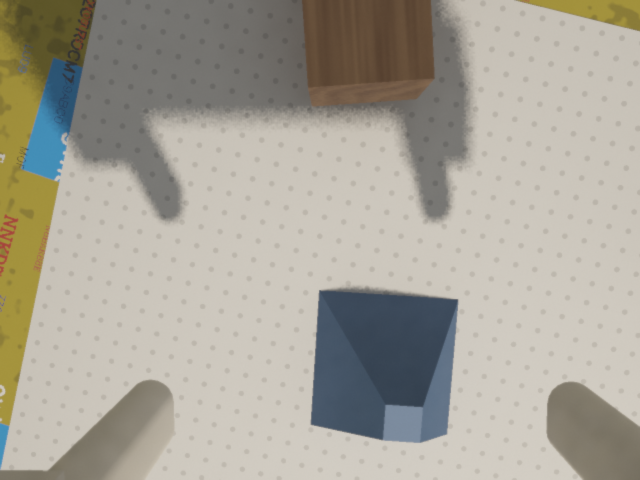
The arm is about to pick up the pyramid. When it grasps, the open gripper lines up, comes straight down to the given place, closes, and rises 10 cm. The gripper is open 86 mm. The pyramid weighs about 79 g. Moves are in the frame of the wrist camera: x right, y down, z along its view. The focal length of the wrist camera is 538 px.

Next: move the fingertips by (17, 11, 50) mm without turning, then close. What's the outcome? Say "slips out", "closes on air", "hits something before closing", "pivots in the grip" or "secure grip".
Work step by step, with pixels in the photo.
Open fingertips: (268, 396) and (533, 398)
Their height above the table: 53 mm
Way in: clear.
The fingers overlap it by 8 mm from their tips.
Width at the pads: 17 mm
Once gripped, the pads press on it about 20° from head-on.
Weight: about 79 g
Center of mass: (388, 377), 3 mm horizontally from the middle of where it's gripped
The pads can hold that.
Answer: secure grip

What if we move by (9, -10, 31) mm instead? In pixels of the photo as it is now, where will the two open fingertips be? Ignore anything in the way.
(233, 346) and (531, 347)
